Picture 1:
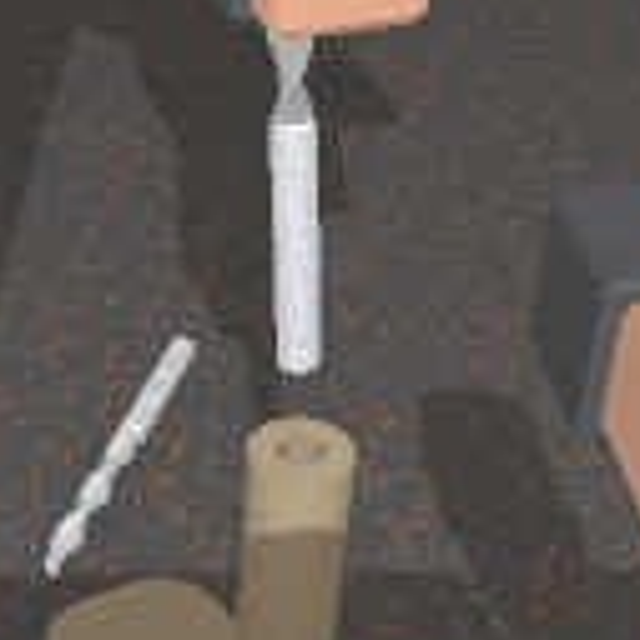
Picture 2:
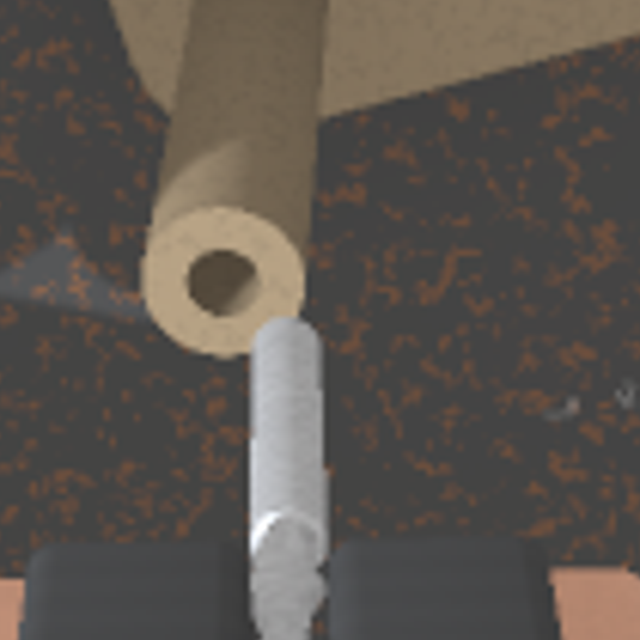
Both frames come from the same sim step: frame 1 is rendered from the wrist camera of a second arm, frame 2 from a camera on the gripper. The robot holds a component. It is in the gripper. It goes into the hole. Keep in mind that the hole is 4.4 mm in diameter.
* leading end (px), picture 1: [298, 364]
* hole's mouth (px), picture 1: [301, 450]
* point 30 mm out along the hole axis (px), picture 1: [325, 148]
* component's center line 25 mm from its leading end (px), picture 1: [292, 105]
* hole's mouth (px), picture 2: [223, 283]
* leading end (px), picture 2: [286, 345]
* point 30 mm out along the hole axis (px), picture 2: [186, 559]
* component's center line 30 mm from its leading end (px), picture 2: [289, 608]
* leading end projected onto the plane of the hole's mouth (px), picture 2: [290, 292]
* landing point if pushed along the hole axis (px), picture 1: [294, 423]
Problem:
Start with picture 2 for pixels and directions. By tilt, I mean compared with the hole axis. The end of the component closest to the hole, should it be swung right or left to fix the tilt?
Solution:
It should be swung right.
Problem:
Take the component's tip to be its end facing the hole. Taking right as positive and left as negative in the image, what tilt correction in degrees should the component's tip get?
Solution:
2°
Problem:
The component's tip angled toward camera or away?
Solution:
away
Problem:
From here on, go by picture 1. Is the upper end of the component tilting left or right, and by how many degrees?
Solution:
Left, 5 degrees
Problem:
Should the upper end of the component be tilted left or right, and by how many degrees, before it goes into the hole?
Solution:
Right, 5 degrees
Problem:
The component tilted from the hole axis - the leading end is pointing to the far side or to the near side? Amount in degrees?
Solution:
near side, 1 degree
